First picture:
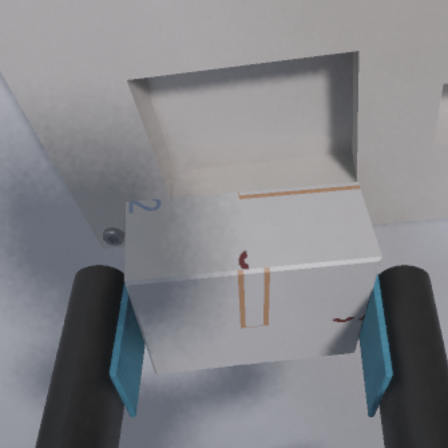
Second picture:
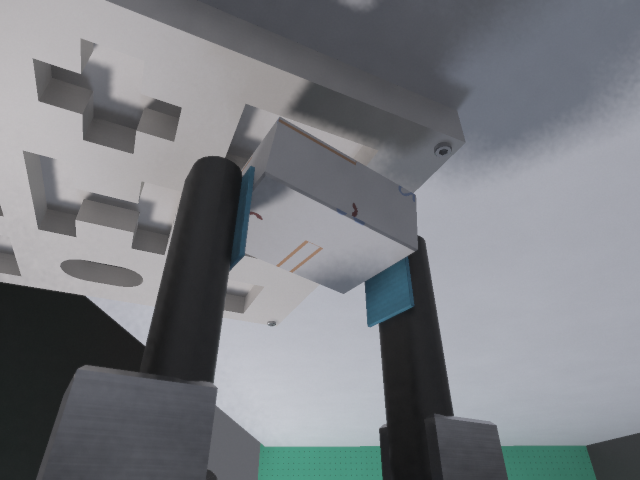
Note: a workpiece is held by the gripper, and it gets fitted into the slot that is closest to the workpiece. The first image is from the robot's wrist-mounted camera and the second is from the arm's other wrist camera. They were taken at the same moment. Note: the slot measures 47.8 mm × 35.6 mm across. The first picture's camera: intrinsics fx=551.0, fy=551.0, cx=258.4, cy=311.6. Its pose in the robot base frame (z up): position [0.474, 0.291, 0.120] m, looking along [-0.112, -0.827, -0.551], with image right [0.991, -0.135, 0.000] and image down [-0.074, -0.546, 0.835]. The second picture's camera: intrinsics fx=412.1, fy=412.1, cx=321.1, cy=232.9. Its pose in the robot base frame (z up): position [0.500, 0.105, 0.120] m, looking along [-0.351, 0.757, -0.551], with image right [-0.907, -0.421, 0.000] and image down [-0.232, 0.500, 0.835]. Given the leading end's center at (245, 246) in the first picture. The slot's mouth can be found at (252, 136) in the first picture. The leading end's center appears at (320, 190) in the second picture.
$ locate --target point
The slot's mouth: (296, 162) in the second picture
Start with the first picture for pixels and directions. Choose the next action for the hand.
Swing the workpiece's back end 7 deg to the left, pivoting on its leading end. Turn it 8 deg anticlockwise, as seen from its back end. Shift the workpiece 1.3 mm to the right and 13.6 mm toward the viewer. Then push it straight in.
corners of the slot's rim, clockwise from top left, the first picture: (126, 80), (359, 50), (356, 183), (171, 201)
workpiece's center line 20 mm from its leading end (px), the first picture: (255, 318)
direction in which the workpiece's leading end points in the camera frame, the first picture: [-0.12, -0.82, 0.56]
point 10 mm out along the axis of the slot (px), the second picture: (295, 183)
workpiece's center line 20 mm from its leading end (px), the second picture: (312, 242)
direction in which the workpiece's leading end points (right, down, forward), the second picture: [0.11, -0.80, 0.59]
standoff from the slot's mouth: 21.4 mm
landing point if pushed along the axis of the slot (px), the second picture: (320, 141)
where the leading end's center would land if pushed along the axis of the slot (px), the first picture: (246, 181)
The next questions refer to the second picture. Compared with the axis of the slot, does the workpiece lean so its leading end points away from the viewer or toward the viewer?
away
